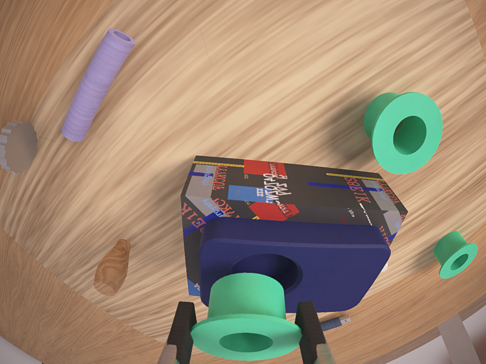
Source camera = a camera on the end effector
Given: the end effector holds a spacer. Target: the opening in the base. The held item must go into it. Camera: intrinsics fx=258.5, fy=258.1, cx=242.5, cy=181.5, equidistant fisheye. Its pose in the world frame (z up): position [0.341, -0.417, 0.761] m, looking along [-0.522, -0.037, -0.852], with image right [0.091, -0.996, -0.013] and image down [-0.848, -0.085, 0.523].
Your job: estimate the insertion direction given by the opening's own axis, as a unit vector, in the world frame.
[0.00, 0.00, -1.00]
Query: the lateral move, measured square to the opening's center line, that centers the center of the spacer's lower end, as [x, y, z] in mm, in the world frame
[0.9, -9.2, 0.0]
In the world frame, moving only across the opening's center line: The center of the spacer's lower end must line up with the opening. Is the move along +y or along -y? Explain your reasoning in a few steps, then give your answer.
Move right ≈ 9.3 mm, along [0.14, -0.99, 0.00]
Move farther from the camera ≈ 0.4 mm, along [-0.99, -0.14, 0.00]
y: 9.3 × -0.99 + 0.4 × -0.14 = -9.3 mm
So: -y
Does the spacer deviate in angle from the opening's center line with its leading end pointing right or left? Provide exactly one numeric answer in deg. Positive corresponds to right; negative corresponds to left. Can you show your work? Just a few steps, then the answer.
Leading end at (247, 294)
20 mm back along its center line: (246, 329)
If it were straight, that would be at (247, 329)
The difference has a component of 0.6 px left
At about 2.18 px/mm, that's 0.6 / 2.18 = 0.3 mm
Its tail end leans asin(0.3 / 20) = 1° that way, so its leading end points right
So: 1
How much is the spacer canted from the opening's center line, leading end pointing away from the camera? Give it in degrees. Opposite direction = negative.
0
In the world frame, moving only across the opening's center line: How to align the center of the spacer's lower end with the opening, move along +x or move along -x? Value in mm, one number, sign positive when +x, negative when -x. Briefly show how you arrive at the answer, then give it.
Move right ≈ 9.3 mm, along [0.14, -0.99, 0.00]
Move farther from the camera ≈ 0.4 mm, along [-0.99, -0.14, 0.00]
x: 9.3 × 0.14 + 0.4 × -0.99 = 0.9 mm
So: 0.9
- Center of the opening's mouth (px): (264, 279)
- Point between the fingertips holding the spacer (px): (246, 314)
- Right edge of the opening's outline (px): (299, 277)
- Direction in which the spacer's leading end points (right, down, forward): [0.03, -0.52, 0.85]
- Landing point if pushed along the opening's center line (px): (247, 279)
